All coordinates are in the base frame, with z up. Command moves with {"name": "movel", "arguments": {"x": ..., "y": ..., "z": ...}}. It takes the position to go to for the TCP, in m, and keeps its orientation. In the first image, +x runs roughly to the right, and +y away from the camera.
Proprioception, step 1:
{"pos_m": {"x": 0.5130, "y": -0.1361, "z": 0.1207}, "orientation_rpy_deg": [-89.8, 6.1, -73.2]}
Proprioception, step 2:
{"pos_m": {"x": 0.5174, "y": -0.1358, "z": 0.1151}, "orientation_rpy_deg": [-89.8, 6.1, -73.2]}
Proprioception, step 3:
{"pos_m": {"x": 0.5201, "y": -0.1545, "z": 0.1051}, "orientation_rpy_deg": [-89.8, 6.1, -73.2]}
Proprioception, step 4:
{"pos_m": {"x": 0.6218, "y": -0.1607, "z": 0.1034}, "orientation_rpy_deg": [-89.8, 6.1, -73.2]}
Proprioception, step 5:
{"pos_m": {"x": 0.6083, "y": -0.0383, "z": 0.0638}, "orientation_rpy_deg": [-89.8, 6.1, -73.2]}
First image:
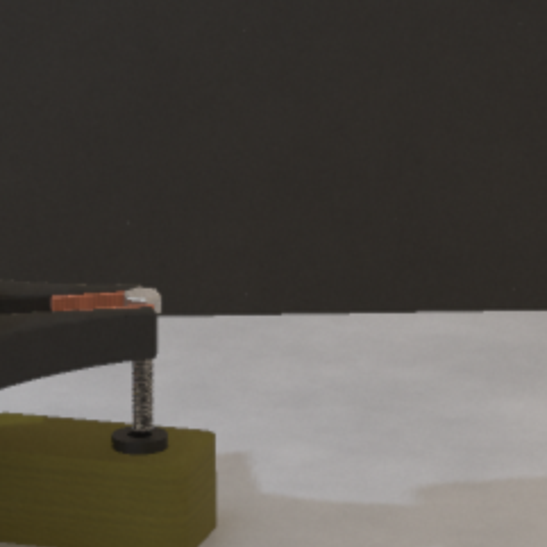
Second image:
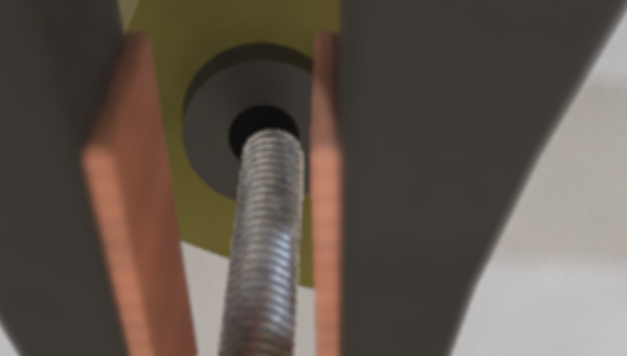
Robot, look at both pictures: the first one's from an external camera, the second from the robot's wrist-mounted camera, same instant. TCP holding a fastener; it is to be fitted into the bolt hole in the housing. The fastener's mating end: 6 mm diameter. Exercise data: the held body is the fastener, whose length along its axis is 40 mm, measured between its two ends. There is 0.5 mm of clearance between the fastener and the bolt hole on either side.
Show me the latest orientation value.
[-89.8, 6.1, -73.2]
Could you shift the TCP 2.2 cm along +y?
{"name": "movel", "arguments": {"x": 0.6083, "y": -0.0163, "z": 0.0638}}
